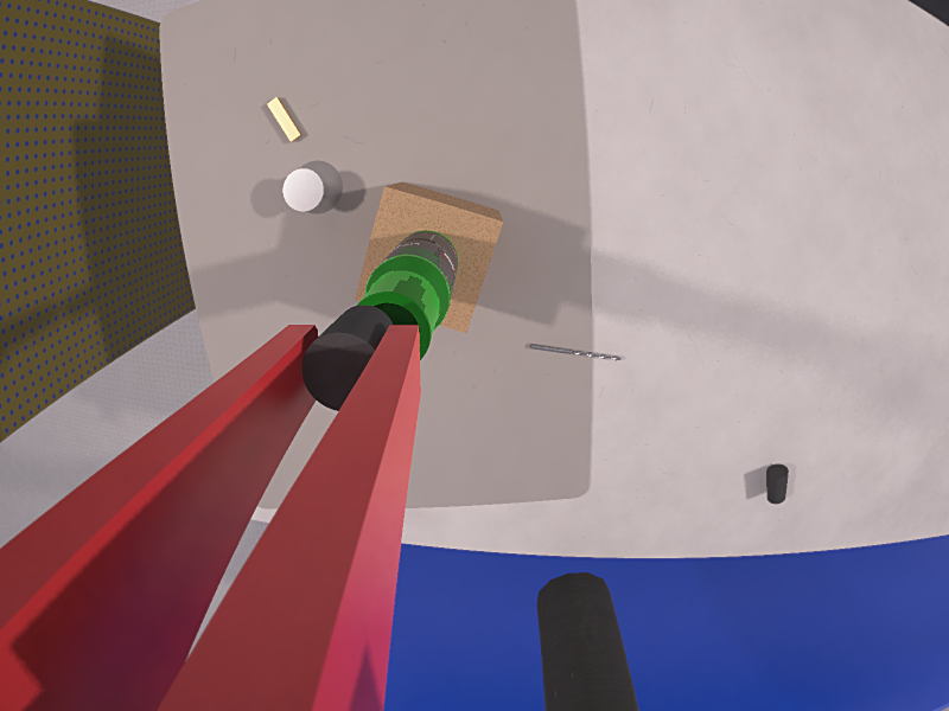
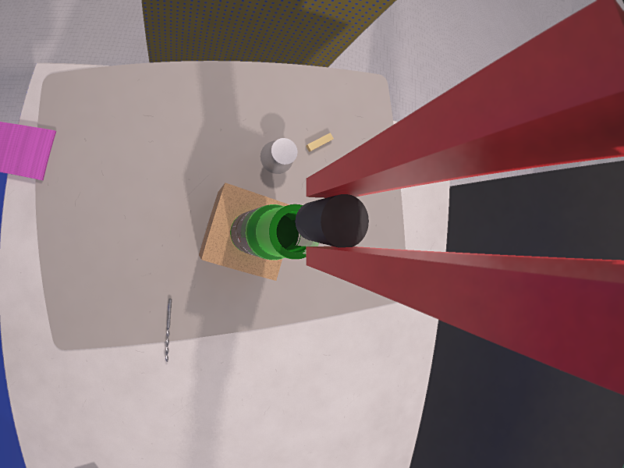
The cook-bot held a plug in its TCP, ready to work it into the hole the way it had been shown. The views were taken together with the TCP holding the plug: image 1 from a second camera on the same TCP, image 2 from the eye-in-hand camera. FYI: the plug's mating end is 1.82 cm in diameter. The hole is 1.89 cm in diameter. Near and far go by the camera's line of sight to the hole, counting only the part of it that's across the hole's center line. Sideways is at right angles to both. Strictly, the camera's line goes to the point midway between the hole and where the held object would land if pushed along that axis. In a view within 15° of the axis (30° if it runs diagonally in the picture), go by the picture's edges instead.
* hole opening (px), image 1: (388,333)
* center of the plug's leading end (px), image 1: (364,334)
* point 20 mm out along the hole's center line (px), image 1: (376,358)
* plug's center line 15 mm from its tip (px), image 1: (354,352)
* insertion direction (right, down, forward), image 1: [0.01, -0.37, 0.93]
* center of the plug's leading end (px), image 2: (313,221)
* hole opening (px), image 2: (296,231)
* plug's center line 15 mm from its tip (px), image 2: (328,221)
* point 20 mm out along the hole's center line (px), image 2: (312,231)
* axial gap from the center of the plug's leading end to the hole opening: 12 mm
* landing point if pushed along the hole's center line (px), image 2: (304,222)
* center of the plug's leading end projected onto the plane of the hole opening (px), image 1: (373,321)

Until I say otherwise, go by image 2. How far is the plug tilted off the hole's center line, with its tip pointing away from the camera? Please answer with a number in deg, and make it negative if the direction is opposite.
-1

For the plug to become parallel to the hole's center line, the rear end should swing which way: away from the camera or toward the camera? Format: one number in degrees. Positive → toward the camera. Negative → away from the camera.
1

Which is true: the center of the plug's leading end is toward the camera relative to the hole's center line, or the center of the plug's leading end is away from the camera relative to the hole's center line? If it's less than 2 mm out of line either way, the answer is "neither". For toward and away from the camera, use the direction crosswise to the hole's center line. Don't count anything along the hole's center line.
away

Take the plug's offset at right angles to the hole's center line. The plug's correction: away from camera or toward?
Toward the camera.

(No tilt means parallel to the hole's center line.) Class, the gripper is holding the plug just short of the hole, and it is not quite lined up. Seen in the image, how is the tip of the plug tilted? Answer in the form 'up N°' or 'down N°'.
up 2°

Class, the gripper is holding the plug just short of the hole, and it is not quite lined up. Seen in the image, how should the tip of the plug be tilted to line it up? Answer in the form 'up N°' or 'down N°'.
down 2°

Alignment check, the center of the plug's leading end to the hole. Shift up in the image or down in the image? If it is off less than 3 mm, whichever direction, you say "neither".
down

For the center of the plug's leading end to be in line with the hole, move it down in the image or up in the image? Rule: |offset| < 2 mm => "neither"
down

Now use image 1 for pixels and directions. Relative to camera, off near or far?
Near

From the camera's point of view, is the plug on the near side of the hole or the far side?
The near side.
